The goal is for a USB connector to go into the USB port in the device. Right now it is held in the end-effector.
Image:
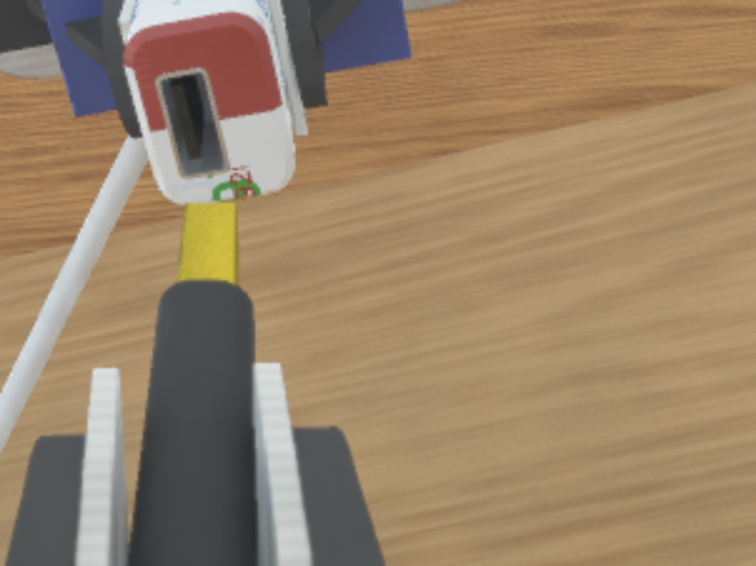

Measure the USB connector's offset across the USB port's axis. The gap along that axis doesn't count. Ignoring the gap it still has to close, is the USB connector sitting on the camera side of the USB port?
Yes

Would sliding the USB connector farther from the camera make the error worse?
No

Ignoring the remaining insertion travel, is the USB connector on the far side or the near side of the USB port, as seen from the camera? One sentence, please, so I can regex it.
It is on the near side.

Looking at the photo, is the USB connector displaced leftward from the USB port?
No

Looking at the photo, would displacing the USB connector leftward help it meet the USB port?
Yes

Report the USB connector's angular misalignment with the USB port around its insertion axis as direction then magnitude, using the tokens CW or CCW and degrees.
CW 11

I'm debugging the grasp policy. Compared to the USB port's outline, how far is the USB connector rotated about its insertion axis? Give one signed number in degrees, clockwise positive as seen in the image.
11°

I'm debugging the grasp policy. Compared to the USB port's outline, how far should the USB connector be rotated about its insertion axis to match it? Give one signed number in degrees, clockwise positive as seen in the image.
-11°
